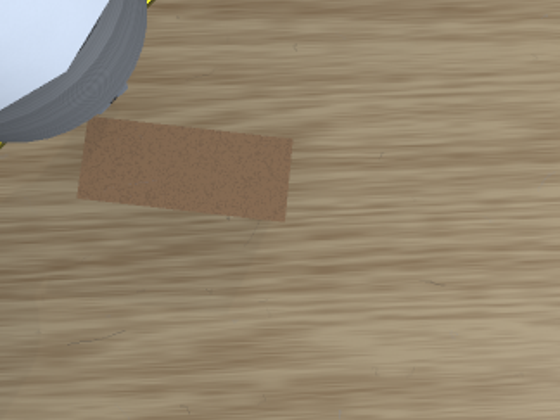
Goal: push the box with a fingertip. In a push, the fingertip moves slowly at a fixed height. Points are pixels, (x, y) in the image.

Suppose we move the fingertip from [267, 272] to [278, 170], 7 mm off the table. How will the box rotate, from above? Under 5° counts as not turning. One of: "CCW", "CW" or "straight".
CCW
